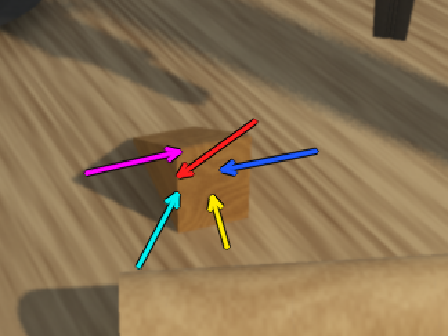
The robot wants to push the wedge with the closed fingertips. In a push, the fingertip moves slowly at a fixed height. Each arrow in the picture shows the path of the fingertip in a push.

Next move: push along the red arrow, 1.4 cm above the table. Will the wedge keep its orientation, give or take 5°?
No.
